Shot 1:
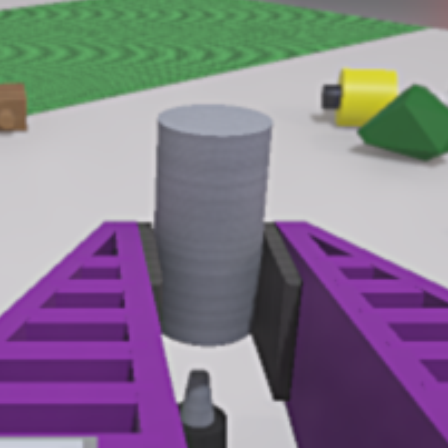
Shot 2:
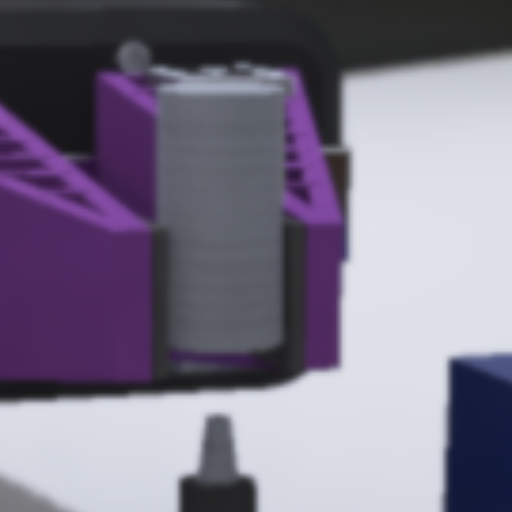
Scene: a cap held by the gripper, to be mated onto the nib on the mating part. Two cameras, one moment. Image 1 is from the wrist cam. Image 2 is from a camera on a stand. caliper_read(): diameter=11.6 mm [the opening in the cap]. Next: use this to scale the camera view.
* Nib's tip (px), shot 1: (199, 374)
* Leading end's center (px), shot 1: (202, 321)
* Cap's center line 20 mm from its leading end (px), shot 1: (210, 192)
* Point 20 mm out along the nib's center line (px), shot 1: (206, 252)
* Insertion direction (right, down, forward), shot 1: [0.00, 0.92, 0.40]
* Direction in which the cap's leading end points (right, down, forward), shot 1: [0.00, 0.92, 0.40]
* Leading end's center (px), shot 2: (219, 343)
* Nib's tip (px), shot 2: (218, 416)
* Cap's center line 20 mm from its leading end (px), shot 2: (220, 176)
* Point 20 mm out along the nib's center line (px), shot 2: (219, 251)
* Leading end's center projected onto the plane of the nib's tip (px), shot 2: (218, 416)
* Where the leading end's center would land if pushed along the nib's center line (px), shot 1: (199, 374)
